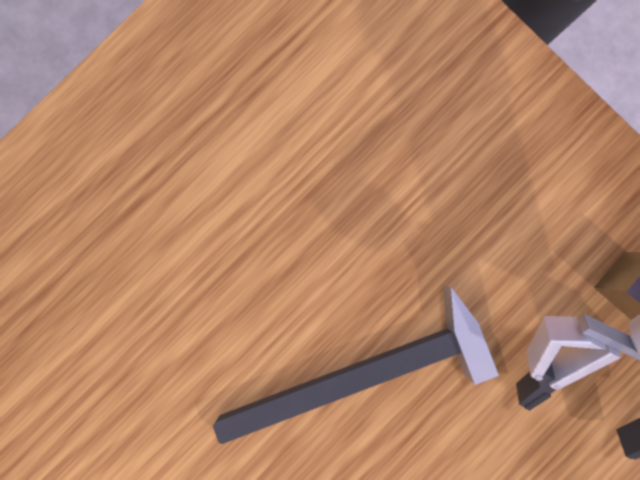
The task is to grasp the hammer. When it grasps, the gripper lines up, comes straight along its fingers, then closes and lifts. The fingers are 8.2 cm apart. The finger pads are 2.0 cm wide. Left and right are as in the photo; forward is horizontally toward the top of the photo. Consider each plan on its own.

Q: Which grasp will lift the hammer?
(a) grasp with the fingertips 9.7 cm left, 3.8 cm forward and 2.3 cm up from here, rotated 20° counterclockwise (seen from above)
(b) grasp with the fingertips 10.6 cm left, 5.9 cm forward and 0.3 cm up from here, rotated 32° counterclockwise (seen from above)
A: (b)

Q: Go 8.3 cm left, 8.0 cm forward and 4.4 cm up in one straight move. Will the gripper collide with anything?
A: No
